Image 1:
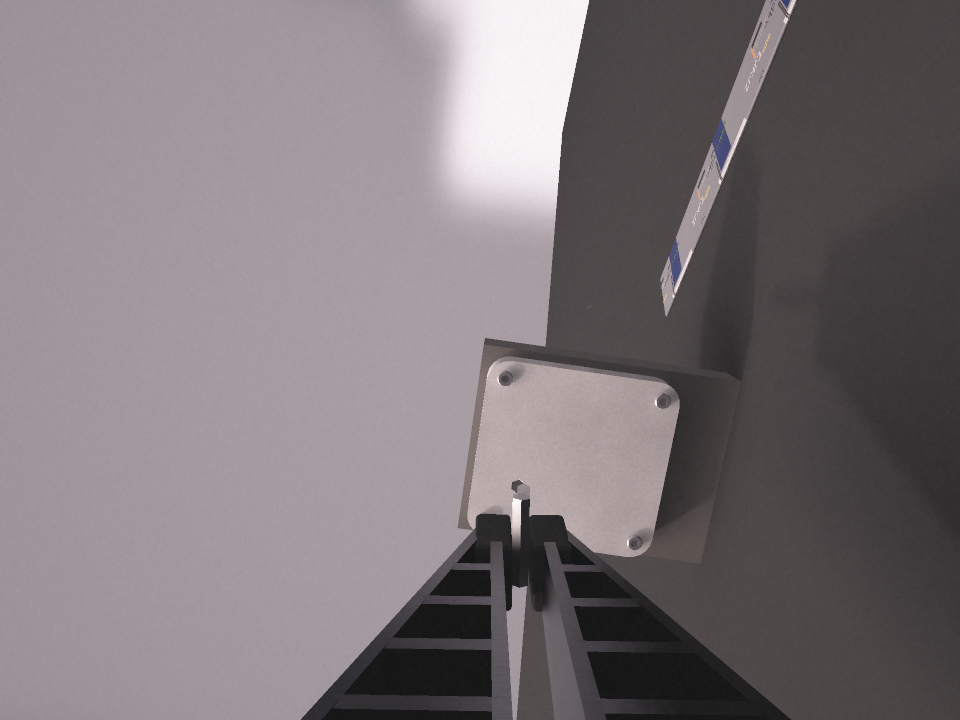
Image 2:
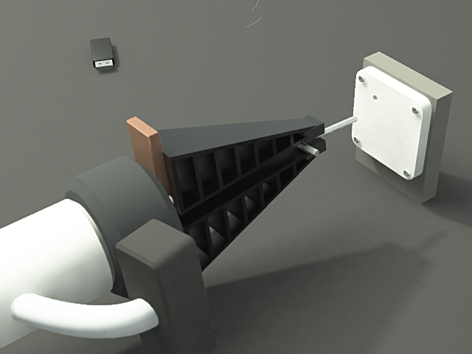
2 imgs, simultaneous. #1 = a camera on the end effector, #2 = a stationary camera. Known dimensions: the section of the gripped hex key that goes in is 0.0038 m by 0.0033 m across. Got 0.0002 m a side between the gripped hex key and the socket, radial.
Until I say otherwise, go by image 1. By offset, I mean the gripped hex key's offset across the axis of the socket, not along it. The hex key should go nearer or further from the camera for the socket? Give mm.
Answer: Further, 9.2 mm.

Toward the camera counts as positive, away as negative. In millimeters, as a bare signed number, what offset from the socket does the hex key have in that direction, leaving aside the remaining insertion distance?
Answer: 9.2

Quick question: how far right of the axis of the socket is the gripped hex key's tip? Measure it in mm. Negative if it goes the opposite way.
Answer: 1.6

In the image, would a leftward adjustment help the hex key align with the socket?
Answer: Yes

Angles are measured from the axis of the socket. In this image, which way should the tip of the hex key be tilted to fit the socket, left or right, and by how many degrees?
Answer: Left, 3 degrees

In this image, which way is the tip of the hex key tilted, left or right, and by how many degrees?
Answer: Right, 3 degrees

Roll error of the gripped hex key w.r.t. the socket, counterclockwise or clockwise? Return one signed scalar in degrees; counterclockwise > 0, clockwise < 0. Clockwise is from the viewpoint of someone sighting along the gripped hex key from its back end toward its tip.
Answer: 7

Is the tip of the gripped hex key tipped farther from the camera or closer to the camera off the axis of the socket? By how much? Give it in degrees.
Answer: 1 degree farther
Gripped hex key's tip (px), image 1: (523, 489)
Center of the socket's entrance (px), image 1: (518, 486)
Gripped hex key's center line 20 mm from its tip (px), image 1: (522, 520)
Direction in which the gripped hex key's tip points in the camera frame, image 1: [0.08, -0.16, 0.98]
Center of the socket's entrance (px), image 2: (375, 98)
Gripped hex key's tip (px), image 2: (355, 118)
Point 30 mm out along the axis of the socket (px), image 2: (339, 115)
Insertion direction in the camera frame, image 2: [0.81, -0.38, 0.45]
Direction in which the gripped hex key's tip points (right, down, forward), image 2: [0.80, -0.35, 0.49]
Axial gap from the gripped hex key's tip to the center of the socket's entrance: 25.3 mm
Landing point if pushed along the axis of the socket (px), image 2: (385, 104)
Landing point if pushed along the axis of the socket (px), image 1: (521, 457)
